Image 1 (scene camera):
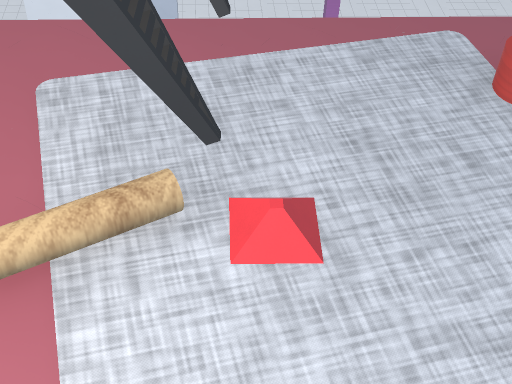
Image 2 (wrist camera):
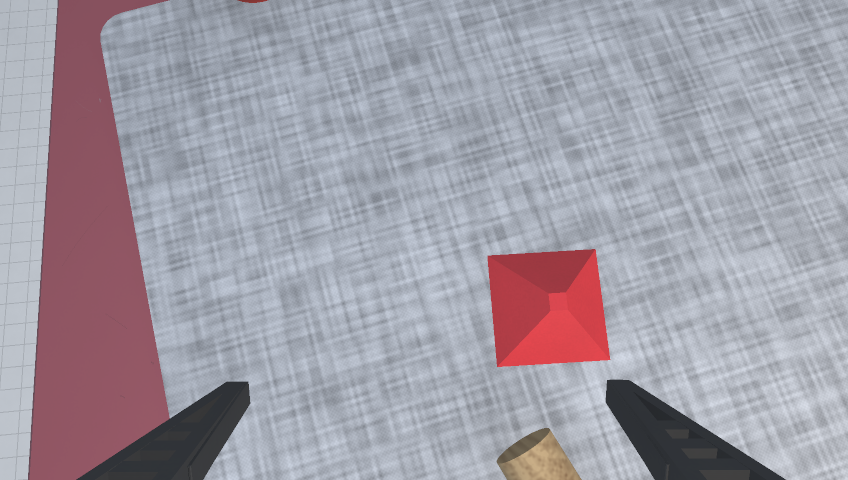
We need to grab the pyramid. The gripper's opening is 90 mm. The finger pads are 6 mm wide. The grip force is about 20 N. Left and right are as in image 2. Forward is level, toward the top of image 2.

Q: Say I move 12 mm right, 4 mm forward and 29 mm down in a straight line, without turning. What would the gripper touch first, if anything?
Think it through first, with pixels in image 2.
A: Path of the gripper's tip: (427, 391) to (465, 373)
Height above the table: 55 mm to 27 mm
Nothing is in the way.
Answer: Nothing
